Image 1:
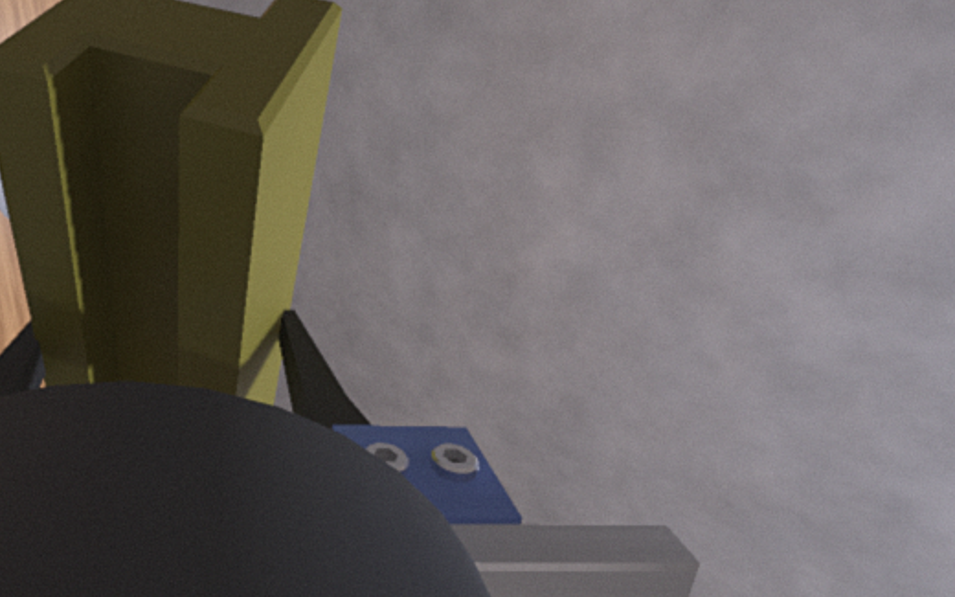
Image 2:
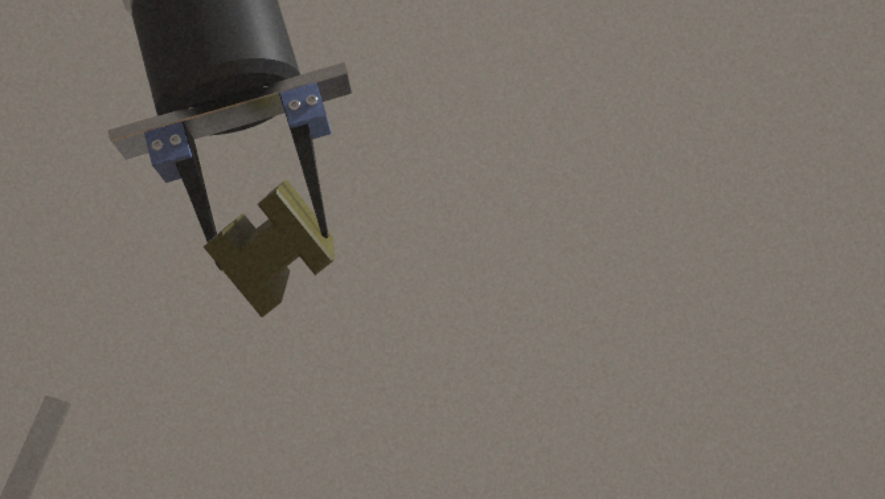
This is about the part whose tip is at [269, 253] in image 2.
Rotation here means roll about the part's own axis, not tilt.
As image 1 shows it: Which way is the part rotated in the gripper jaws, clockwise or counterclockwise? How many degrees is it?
clockwise, 21 deg
